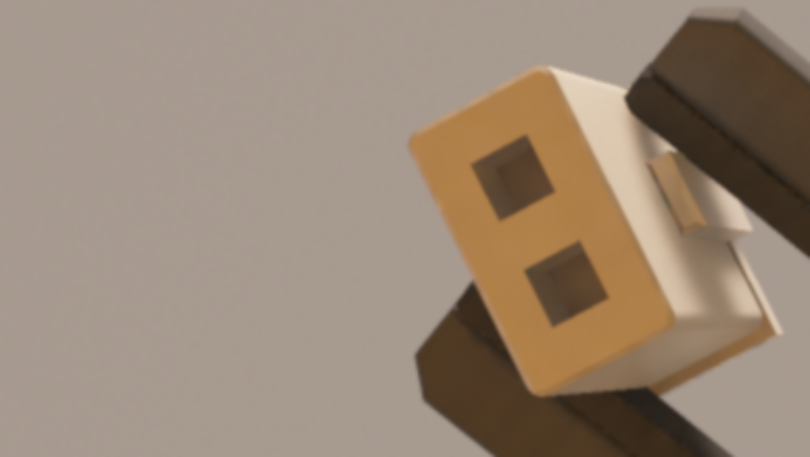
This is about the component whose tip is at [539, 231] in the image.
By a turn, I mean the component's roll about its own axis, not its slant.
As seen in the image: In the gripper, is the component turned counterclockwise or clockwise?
Clockwise

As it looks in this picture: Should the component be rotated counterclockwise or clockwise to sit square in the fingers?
Counterclockwise

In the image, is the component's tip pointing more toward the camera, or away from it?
Toward

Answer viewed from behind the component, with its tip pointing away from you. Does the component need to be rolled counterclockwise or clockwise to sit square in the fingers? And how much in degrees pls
21° clockwise
